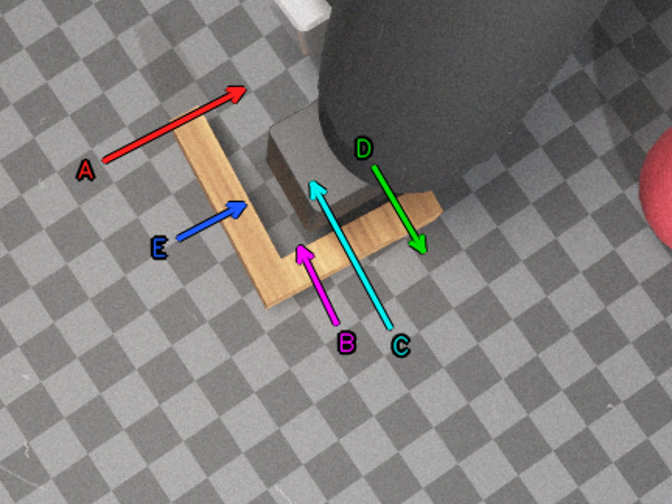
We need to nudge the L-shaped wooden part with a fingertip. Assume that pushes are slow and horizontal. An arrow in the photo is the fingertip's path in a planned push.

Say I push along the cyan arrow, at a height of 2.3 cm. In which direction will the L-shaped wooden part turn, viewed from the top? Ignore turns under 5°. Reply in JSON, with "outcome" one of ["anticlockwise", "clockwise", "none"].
{"outcome": "anticlockwise"}
